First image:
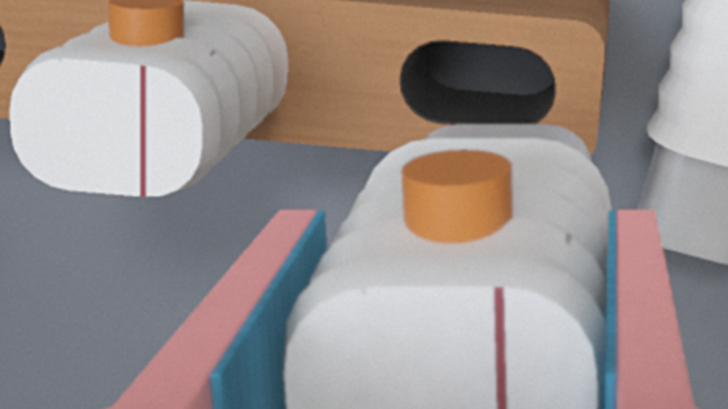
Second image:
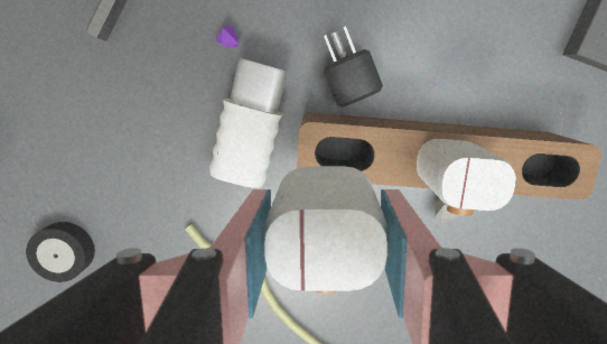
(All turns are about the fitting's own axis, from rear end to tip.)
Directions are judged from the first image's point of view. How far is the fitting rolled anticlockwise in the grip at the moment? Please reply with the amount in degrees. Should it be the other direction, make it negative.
0
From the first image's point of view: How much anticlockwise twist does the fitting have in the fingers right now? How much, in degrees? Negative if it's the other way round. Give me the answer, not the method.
0
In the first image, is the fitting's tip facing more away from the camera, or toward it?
Away
